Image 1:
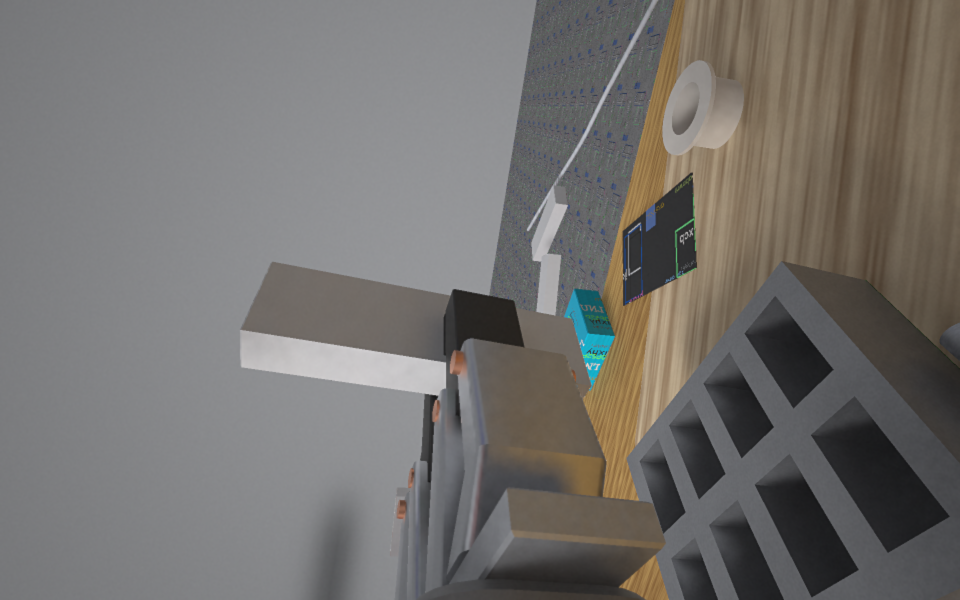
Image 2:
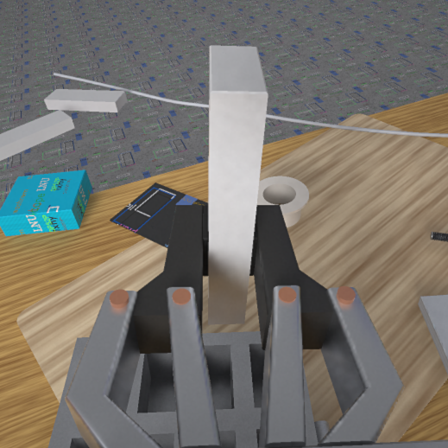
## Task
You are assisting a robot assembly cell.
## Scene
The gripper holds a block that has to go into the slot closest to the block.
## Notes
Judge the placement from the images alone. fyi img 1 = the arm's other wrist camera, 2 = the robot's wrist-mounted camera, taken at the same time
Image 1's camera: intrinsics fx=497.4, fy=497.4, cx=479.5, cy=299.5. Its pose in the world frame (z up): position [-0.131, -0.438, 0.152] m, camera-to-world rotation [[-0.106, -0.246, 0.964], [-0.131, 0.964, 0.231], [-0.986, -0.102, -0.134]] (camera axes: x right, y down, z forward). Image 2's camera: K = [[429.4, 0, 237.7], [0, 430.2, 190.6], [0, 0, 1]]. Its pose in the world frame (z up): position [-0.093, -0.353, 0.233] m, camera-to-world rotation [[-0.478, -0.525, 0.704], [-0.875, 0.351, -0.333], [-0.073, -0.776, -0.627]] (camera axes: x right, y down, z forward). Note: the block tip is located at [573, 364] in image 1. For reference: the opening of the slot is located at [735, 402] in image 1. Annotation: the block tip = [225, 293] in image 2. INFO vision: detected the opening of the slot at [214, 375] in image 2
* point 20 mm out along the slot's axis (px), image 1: [679, 394]
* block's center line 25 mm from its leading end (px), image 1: [492, 351]
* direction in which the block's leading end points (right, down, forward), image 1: [0.96, 0.18, 0.22]
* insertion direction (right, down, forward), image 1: [0.96, 0.18, 0.20]
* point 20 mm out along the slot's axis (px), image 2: [214, 351]
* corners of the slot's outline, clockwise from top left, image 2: [197, 345], [231, 344], [234, 408], [196, 410]
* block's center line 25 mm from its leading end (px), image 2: [227, 247]
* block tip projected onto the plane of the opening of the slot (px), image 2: [224, 373]
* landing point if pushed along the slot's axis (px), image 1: [741, 392]

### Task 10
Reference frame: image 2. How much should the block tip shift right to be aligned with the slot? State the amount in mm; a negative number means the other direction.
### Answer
-4

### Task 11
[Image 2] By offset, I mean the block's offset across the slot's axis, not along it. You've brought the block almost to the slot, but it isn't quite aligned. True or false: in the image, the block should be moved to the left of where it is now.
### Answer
True

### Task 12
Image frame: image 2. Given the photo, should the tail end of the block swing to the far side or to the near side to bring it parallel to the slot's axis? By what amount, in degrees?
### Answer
1° to the far side

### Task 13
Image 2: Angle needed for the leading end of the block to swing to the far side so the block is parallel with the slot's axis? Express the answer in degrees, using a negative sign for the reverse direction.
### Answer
-1

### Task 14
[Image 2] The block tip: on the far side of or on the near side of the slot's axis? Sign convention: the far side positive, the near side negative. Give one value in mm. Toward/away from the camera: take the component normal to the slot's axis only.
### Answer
+1

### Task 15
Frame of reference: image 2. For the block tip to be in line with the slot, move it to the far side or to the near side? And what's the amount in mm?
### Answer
1 mm to the near side

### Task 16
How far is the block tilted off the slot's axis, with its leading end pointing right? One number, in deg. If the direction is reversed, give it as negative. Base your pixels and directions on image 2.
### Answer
-1

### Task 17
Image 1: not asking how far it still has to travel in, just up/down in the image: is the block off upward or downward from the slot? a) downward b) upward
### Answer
b

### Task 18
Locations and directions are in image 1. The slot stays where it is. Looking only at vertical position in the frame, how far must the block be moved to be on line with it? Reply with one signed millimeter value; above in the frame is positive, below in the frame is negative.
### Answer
-4 mm
